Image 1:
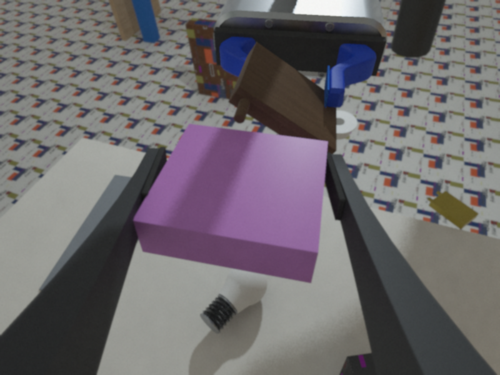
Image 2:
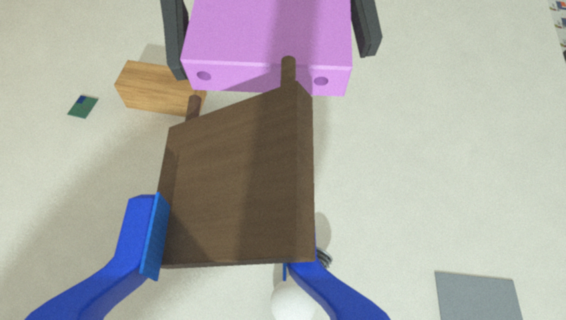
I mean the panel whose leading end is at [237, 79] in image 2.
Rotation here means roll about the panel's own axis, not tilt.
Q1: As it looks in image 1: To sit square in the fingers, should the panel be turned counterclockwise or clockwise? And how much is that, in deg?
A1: Counterclockwise, 32°
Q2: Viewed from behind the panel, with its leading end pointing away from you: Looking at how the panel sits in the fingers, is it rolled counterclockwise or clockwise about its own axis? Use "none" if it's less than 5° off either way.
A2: Counterclockwise
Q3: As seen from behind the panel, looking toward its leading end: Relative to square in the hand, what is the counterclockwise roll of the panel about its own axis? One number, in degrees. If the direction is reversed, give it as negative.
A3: 32
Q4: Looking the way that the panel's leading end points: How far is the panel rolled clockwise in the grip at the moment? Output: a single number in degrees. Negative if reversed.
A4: -32
